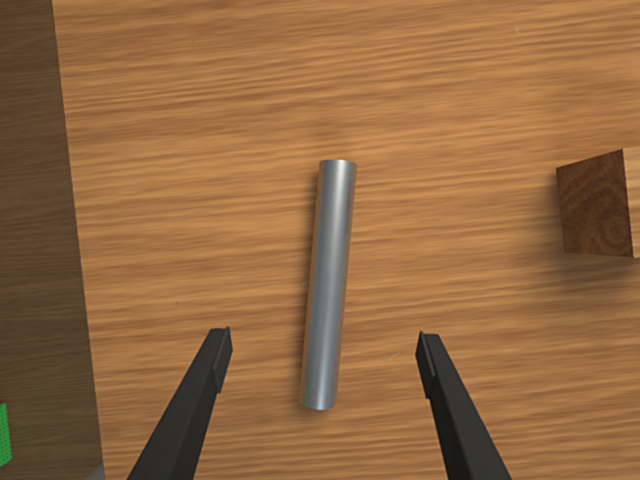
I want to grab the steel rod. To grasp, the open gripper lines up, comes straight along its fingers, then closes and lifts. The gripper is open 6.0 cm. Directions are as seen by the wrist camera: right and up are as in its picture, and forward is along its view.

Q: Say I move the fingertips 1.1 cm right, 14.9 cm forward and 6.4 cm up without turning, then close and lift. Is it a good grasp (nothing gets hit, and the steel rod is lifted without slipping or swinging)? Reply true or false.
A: false

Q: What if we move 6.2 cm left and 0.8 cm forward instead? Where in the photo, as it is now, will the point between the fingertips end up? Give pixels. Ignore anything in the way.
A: (142, 334)

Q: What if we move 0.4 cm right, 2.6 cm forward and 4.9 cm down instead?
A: (332, 447)

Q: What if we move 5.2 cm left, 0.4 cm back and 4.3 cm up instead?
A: (156, 205)

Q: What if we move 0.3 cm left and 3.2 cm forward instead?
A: (314, 318)

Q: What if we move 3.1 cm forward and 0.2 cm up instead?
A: (323, 314)

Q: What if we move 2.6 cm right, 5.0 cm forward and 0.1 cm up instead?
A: (378, 309)

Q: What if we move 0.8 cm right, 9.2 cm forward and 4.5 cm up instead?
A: (336, 217)

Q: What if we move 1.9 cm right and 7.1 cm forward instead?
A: (358, 303)
